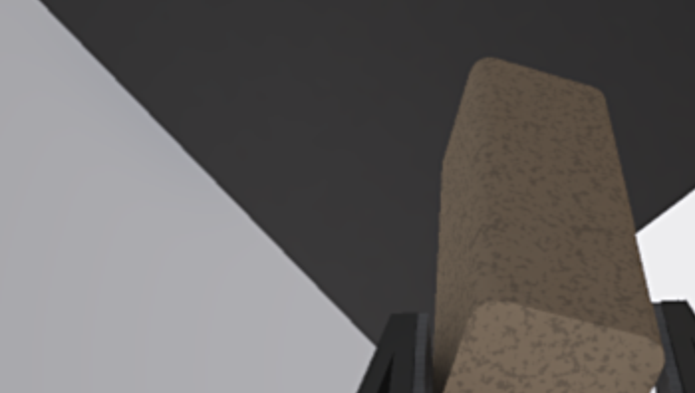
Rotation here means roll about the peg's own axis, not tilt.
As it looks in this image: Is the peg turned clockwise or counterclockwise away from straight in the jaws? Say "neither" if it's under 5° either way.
Clockwise
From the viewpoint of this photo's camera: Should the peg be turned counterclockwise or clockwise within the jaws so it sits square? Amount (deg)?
Counterclockwise, 20°
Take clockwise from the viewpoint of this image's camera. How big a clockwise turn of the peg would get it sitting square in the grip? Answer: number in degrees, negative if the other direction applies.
-20
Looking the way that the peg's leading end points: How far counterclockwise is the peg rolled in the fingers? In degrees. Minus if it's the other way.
-20
